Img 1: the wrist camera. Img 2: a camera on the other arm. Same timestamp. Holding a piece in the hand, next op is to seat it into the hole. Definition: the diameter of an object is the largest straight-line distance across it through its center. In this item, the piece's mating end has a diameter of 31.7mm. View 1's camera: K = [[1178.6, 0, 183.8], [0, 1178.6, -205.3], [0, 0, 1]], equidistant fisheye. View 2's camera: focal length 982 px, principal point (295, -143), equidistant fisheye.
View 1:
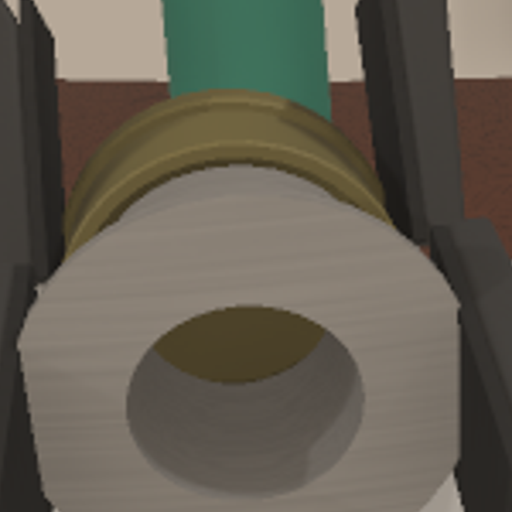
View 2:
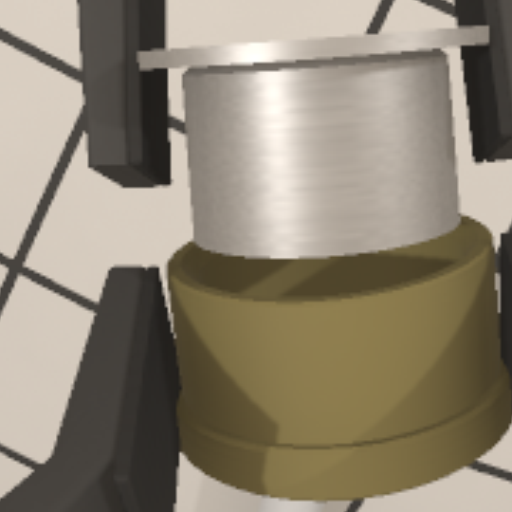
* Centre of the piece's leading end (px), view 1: (235, 300)
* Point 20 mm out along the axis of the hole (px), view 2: (313, 89)
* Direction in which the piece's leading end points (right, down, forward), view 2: [0.07, 0.98, -0.20]
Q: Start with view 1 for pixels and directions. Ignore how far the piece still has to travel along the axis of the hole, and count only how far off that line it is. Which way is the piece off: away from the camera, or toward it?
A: toward
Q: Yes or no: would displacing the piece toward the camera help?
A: No
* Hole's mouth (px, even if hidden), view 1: (236, 312)
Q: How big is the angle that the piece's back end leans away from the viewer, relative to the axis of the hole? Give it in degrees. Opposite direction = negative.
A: +5
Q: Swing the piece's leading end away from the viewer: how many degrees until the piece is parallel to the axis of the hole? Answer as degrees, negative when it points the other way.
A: +5
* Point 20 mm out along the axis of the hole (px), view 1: (247, 386)
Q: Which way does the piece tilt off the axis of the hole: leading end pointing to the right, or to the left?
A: Right
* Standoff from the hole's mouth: 3.0 mm
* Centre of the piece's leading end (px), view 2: (327, 230)
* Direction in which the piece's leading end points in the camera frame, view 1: [0.00, -0.03, 1.00]
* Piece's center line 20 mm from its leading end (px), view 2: (314, 65)
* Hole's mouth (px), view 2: (329, 247)
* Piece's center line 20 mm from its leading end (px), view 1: (244, 392)
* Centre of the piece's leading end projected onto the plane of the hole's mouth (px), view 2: (329, 253)
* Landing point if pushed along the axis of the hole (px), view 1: (234, 290)
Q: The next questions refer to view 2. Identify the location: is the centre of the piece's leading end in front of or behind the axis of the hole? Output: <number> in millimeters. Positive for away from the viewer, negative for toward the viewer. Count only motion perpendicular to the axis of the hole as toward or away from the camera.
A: -2.6
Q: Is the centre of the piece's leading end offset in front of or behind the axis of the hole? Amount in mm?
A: In front, 2.6 mm
